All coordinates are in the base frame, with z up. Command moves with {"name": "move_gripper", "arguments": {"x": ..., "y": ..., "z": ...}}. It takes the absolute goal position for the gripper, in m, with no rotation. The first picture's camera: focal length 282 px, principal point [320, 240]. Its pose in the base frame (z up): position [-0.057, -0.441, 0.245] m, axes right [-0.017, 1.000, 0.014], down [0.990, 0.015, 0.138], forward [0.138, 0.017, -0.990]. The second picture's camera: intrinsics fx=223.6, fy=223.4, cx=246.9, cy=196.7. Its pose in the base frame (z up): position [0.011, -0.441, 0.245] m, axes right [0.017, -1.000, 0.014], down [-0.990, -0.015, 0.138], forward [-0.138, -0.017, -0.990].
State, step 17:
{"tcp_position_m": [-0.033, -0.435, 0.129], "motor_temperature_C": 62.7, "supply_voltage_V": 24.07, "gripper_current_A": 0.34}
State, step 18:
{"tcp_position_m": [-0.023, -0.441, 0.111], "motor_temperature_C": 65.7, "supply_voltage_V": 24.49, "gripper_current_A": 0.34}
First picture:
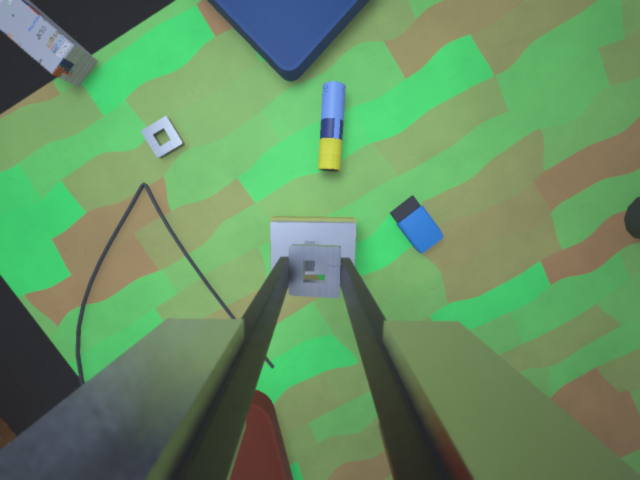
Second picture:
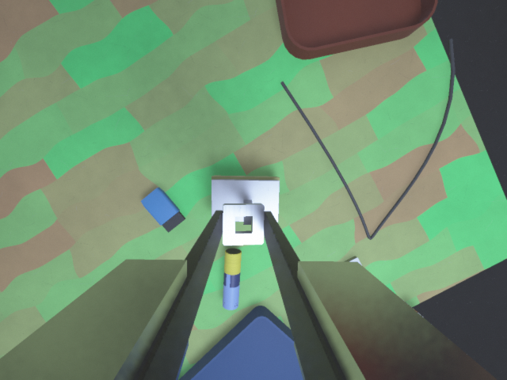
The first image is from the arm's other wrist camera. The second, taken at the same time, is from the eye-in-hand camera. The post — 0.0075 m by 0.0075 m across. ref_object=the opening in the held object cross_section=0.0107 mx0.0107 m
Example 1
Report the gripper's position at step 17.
[-0.033, -0.435, 0.129]
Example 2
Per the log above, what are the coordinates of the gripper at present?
[-0.023, -0.441, 0.111]
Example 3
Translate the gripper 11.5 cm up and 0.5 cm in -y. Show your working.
Now at [-0.023, -0.441, 0.111]
Move by [0.000, -0.005, 0.115]
x: -0.023 + 0.000 = -0.023
y: -0.441 - 0.005 = -0.446
z: 0.111 + 0.115 = 0.226
=> {"name": "move_gripper", "arguments": {"x": -0.023, "y": -0.446, "z": 0.226}}
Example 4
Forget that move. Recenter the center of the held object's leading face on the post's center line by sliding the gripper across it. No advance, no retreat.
{"name": "move_gripper", "arguments": {"x": -0.023, "y": -0.445, "z": 0.111}}
